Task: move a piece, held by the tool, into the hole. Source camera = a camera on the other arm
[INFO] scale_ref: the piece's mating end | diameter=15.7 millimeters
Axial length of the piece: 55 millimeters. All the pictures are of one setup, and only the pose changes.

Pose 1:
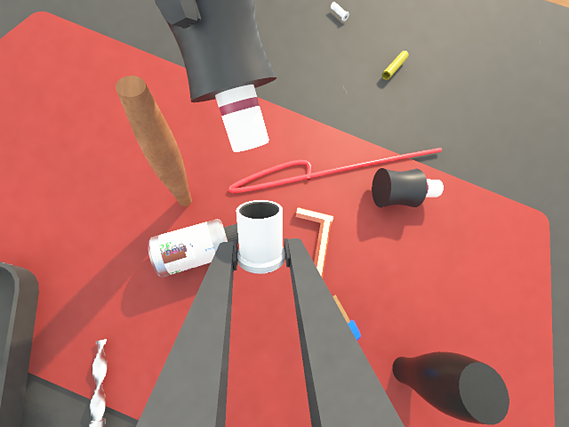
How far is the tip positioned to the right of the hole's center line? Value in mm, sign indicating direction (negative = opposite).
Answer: -2

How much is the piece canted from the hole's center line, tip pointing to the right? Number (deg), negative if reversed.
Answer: 14

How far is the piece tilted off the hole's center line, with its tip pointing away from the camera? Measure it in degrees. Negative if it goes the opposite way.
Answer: -7

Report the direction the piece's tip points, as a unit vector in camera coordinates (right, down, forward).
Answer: [0.26, 0.90, 0.35]

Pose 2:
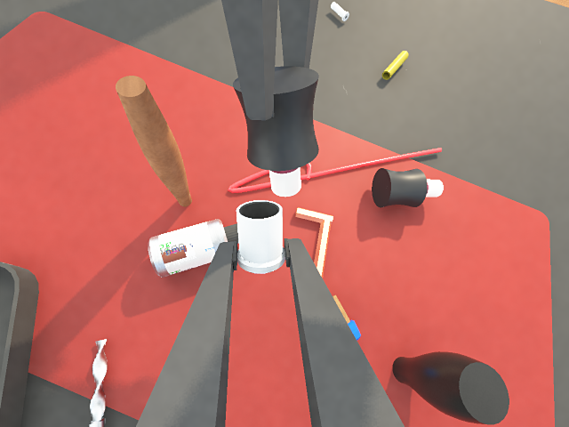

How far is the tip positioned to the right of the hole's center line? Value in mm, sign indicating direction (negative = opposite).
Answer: 14

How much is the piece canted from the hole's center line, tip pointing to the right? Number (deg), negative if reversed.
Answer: 6

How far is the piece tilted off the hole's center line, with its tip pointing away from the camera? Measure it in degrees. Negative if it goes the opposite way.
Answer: 15

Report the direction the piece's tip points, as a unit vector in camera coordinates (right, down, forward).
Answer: [0.08, 0.74, 0.67]

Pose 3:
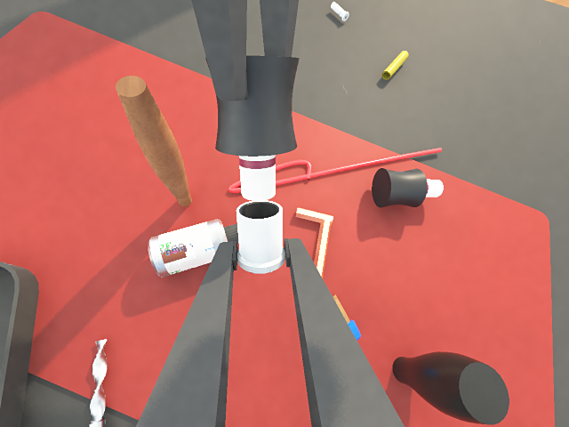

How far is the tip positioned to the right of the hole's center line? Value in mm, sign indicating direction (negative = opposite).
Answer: 0

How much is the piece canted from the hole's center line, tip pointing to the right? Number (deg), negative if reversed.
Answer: 0

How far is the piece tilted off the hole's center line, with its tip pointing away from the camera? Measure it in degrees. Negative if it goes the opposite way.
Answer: 0

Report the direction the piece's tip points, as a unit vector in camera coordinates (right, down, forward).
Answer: [0.00, 0.89, 0.45]

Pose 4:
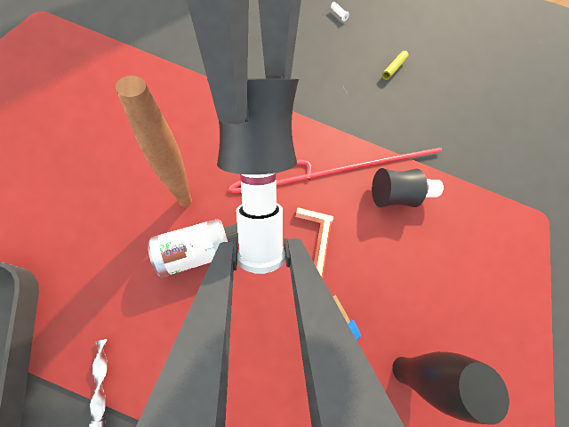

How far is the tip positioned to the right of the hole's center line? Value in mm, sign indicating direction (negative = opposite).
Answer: 0

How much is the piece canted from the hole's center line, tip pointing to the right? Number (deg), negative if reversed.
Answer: 0

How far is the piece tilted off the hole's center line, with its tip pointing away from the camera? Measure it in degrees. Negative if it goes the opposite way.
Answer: 0

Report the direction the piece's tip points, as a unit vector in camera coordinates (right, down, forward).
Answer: [0.00, 0.89, 0.45]

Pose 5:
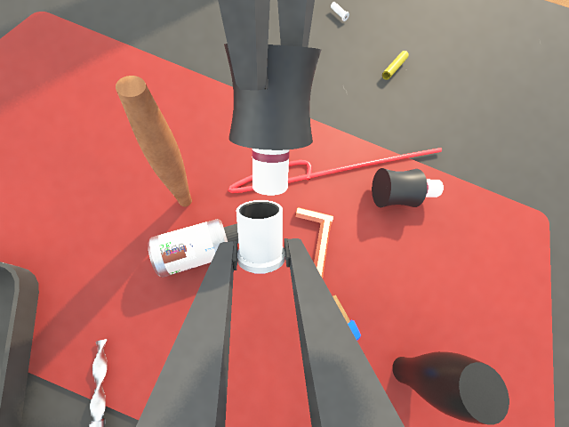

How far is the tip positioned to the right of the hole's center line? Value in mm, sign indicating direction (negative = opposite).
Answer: 5

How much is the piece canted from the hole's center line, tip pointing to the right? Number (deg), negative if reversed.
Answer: -2

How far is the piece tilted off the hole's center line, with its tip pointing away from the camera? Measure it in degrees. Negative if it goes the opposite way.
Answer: 2

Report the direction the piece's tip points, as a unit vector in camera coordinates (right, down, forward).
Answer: [-0.05, 0.88, 0.48]

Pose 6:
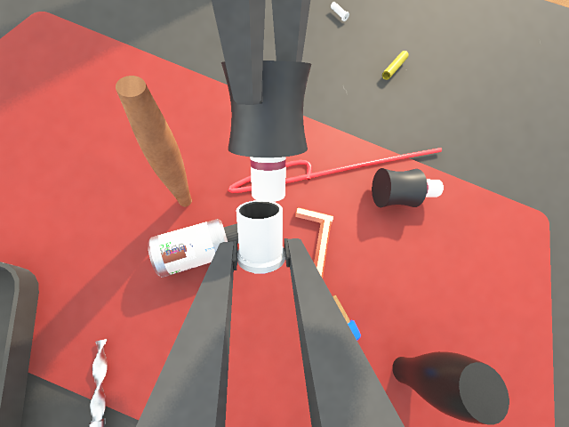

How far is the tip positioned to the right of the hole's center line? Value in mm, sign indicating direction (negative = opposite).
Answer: 5

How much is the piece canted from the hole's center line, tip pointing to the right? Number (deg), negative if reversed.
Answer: -1

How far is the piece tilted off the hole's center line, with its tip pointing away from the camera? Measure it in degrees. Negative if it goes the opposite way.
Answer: -1

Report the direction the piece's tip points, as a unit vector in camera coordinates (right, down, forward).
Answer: [-0.01, 0.90, 0.43]

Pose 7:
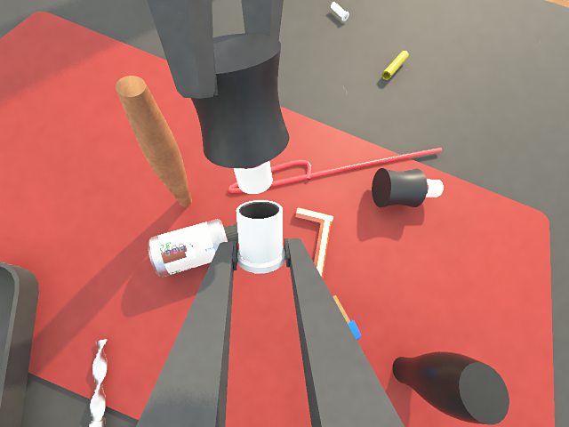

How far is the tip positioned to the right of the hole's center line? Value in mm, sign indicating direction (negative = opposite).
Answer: -1

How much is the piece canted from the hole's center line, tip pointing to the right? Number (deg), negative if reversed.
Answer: 8

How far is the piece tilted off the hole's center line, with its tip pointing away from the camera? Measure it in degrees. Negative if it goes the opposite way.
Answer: 21

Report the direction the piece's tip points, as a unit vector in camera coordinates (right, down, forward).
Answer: [0.09, 0.67, 0.74]

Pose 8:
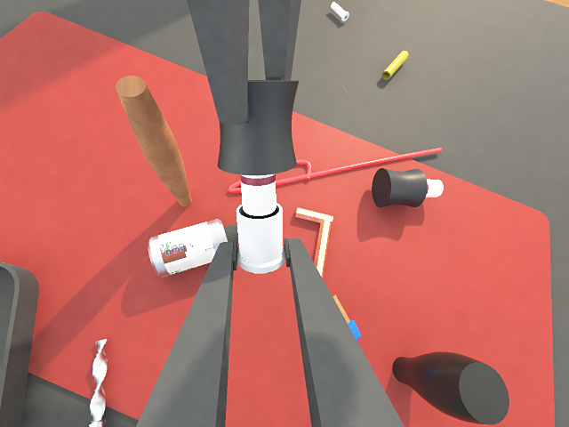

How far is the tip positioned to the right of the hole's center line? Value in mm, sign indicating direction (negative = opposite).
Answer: 0

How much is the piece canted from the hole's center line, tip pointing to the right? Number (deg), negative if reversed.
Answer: 0

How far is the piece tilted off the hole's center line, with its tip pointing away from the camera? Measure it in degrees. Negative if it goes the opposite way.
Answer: 0

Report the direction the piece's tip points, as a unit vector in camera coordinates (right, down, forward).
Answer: [0.00, 0.89, 0.45]
